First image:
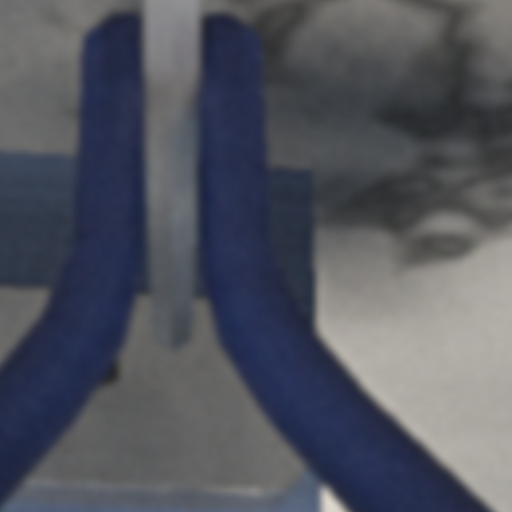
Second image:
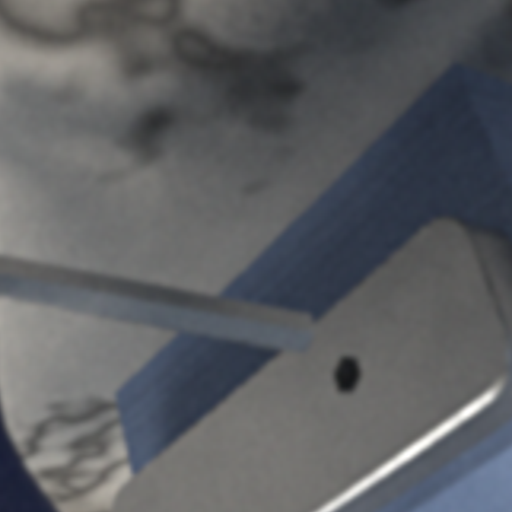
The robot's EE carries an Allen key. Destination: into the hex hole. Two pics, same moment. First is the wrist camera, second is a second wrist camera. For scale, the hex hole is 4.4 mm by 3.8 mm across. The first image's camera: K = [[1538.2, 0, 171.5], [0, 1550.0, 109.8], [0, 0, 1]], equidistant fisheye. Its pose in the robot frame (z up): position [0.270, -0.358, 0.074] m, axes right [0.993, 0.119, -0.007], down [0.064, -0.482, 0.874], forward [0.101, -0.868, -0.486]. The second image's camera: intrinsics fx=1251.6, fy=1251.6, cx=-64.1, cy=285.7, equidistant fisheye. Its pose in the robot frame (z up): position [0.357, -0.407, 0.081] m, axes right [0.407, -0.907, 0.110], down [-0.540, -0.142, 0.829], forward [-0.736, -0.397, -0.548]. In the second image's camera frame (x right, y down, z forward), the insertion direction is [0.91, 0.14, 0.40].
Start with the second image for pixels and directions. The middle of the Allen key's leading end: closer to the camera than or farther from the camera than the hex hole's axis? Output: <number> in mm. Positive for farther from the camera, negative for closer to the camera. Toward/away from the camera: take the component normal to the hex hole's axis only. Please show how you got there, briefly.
The second image: tip at [305, 334], hex hole at [347, 374]
The first image: tip at [171, 332], hex hole at [99, 367]
Let g be the gap along the axis, d the offset away from the second image's camera, and s the offset downward in the second image
s ≈ -3.2 mm
In the second image it looks 4.4 mm out along the axis: 0.74 g + 0.68 d + 0.01 s = 4.4
In the first image it looks 5.5 mm across the axis (right is positive): -0.9 d - 0.43 s = 5.5
Solving: g = 10.2 mm, d = -4.6 mm
=> -4.6
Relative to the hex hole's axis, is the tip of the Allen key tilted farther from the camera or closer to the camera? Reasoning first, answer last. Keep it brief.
If it were straight, the Allen key would be seen about 50° from end-on
It's seen about 59° from end-on
Its rear end leans 59 - 50 = 9° farther from the camera, so its tip points closer to the camera
=> Closer
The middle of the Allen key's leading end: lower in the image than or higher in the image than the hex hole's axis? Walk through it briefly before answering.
Tip at [305, 334], hex hole at [347, 374]
Gap along the axis ≈ 10.3 mm
Pushed straight in, it lands at [382, 346]
Its miss has a component of 32.3 px up in the image
Scale that way ≈ 10.01 px/mm
Offset = 32.3 / 10.01 = 3.2 mm
=> Higher
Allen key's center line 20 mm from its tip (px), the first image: [171, 211]
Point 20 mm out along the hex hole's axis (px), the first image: [118, 286]
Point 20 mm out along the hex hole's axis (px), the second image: [190, 351]
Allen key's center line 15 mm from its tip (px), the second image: [163, 307]
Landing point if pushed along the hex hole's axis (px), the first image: [158, 371]
